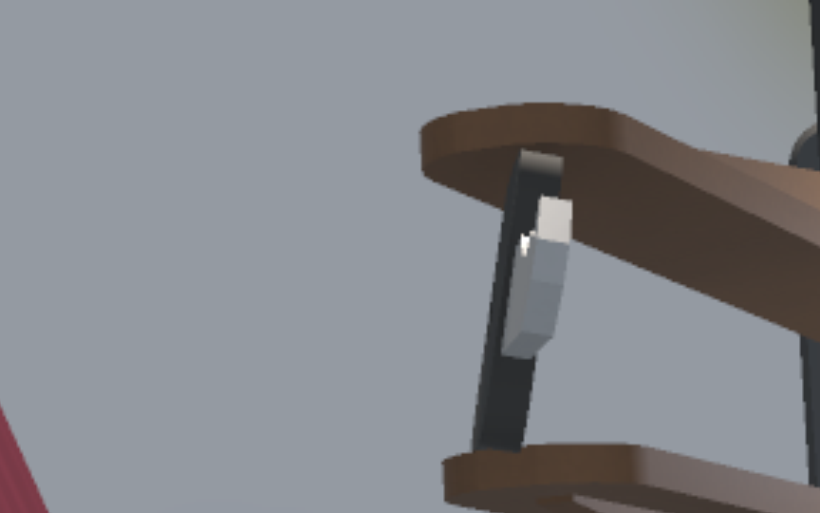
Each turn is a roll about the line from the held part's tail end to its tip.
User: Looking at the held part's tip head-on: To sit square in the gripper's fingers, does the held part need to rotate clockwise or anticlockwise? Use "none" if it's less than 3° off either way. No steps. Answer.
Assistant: Anticlockwise
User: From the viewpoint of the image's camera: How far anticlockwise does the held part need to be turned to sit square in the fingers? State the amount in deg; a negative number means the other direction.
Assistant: 12
